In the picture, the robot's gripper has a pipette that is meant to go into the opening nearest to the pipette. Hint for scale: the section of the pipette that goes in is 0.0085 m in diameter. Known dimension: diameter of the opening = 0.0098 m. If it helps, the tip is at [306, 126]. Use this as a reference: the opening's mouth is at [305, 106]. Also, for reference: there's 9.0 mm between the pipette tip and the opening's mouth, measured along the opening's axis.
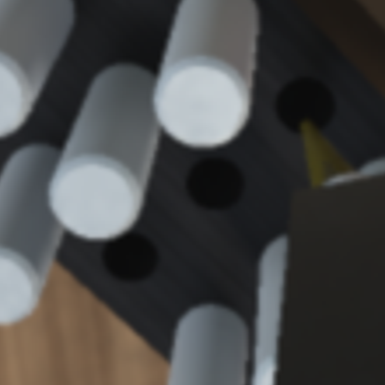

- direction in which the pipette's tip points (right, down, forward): [-0.10, -0.36, 0.93]
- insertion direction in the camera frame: [0.03, -0.45, 0.89]
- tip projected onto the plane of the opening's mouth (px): [306, 105]
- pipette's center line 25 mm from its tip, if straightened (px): [307, 191]
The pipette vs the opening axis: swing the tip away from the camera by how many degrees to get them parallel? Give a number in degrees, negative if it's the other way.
-5
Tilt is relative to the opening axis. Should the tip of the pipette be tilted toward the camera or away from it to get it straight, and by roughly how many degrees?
Toward the camera, 5°
